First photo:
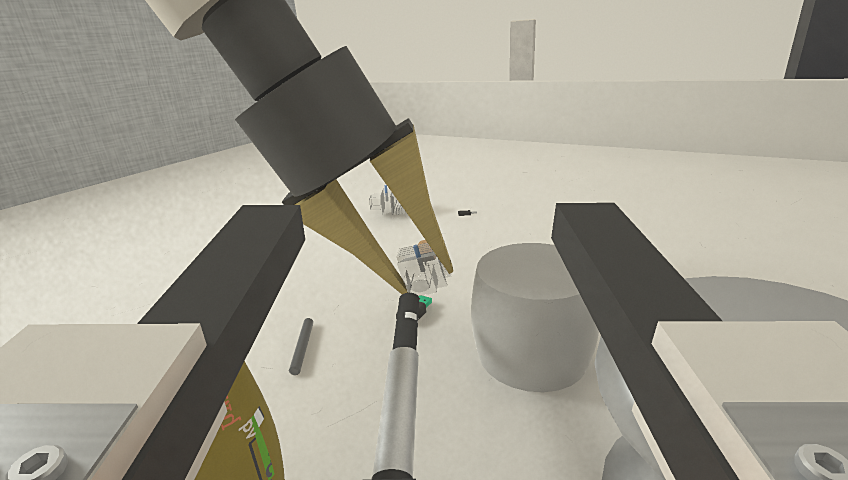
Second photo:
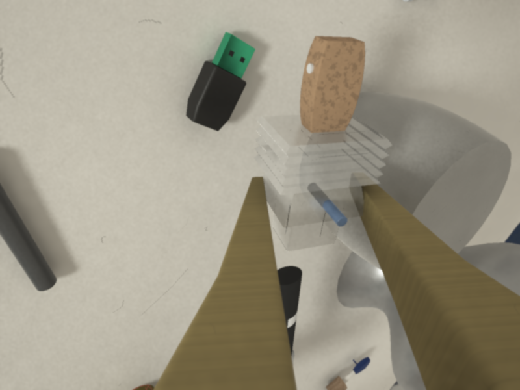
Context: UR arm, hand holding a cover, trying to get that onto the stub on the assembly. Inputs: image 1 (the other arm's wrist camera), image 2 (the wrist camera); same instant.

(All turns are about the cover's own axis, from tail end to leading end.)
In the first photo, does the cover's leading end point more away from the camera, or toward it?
Toward
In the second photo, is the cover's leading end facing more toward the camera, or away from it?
Away
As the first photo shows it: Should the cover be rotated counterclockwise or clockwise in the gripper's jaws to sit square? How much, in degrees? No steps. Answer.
16 degrees counterclockwise
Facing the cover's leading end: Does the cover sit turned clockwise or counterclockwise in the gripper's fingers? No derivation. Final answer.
Clockwise
